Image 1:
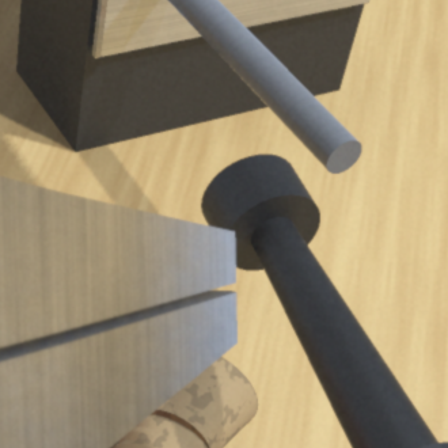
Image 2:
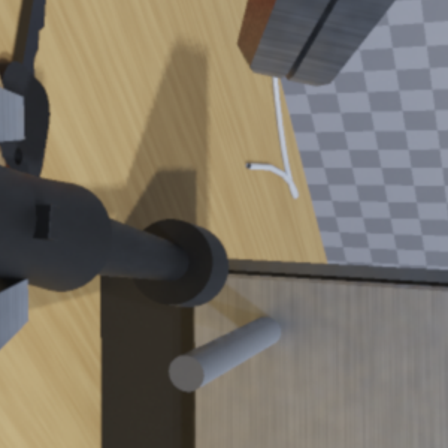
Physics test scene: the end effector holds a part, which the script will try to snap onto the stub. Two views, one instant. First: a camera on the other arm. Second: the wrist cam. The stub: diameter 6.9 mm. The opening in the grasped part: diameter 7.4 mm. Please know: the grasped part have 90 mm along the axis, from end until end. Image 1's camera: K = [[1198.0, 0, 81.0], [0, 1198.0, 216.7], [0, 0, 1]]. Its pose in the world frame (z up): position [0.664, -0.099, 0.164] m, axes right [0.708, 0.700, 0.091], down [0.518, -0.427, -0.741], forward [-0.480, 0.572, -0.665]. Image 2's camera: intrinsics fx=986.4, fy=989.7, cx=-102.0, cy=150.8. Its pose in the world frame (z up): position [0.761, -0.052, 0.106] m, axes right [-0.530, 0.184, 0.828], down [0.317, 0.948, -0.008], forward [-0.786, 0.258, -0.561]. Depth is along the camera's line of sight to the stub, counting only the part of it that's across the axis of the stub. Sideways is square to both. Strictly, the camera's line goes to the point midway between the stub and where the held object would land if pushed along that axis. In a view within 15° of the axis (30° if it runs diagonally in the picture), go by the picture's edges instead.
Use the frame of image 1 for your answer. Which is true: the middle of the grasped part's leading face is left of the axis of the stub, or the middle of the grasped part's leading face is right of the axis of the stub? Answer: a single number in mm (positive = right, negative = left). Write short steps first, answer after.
Leading end at (247, 191), stub at (344, 157)
Gap along the axis ≈ 3.1 mm
Pushed straight on, it lands at (237, 179)
Its miss has a component of 93.9 px left
Scale that way ≈ 6.3 px/mm
Offset = 93.9 / 6.3 = 14.9 mm
Answer: -14.9
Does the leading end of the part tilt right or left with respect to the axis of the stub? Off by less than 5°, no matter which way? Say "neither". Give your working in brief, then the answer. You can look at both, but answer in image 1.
Leading end at (247, 191)
30 mm back along its center line: (330, 335)
If it were straight, that would be at (360, 324)
The difference has a component of 29.3 px left
At about 7.23 px/mm, that's 29.3 / 7.23 = 4.1 mm
Its back end leans asin(4.1 / 30) = 8° that way, so its leading end points right
Answer: right
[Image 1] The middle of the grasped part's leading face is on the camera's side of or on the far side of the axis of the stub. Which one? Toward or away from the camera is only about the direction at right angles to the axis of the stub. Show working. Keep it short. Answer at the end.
Image 1: leading end at (247, 191), stub at (344, 157)
Image 2: leading end at (187, 265), stub at (186, 373)
Let g be the gap along the axis, d the offset away from image 1's camera, and s the offset to the right in image 1
s ≈ -14.9 mm
In image 1 it looks -6.3 mm out along the axis: 0.83 g + 0.56 d + 0.03 s = -6.3
In image 2 it looks -10.6 mm out along the axis: 0.36 g + 0.92 d - 0.14 s = -10.6
Solving: g = 3.1 mm, d = -15.0 mm
Answer: camera's side
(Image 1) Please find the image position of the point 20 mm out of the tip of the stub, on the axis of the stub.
(419, 235)
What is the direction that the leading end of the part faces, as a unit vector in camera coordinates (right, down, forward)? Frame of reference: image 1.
[-0.29, -0.68, 0.68]
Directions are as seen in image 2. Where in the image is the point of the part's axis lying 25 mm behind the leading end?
(137, 254)
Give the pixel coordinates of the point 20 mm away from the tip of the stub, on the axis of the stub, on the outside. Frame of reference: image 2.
(150, 392)
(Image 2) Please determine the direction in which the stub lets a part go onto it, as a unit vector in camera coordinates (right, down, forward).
[0.56, 0.01, 0.83]
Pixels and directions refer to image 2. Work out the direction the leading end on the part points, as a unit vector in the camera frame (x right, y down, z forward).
[0.58, 0.17, 0.80]
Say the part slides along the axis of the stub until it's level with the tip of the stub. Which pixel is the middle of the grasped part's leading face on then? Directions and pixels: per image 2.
(193, 264)
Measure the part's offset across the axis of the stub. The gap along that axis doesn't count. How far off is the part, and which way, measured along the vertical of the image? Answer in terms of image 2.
18.4 mm toward the top
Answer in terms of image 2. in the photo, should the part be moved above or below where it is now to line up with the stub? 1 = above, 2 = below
2
